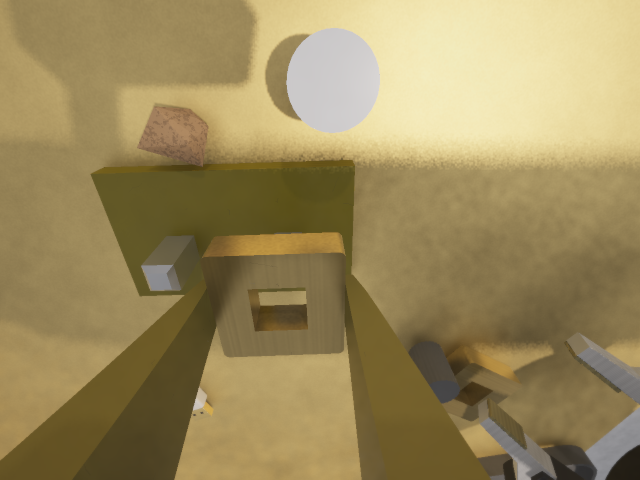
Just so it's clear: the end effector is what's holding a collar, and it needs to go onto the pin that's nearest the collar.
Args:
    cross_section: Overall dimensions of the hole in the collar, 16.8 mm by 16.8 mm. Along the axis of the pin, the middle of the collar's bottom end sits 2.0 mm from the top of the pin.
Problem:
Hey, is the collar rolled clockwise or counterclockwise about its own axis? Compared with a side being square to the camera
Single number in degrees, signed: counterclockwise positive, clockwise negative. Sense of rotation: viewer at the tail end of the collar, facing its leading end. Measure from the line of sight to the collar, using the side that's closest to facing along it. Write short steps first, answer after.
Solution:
Across its leading end, its midline runs from [223, 287] to [341, 283]
Square to the camera, that would run from [222, 278] to [340, 292]
So it's rolled about 11° counterclockwise
So: 11
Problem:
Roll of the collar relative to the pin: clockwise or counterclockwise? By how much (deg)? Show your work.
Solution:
Across its leading end, its midline runs from [223, 287] to [341, 283]
Matched to the pin, that would run from [223, 287] to [341, 283]
So it's rolled about 0°
So: 0°
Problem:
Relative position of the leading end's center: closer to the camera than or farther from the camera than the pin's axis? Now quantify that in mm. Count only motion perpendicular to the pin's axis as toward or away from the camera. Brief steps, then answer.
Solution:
Leading end at [282, 285], pin at [284, 277]
Gap along the axis ≈ 2.0 mm
Pushed straight on, it lands at [282, 282]
Its miss has a component of 4.6 px farther from the camera
Scale that way ≈ 2.35 px/mm
Offset = 4.6 / 2.35 = 2.0 mm
So: 2.0 mm farther
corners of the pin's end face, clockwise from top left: [273, 269], [294, 269], [295, 285], [275, 286]
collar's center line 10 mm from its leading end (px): [279, 305]
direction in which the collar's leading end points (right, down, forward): [-0.02, -0.49, 0.87]
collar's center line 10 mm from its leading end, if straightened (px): [279, 305]
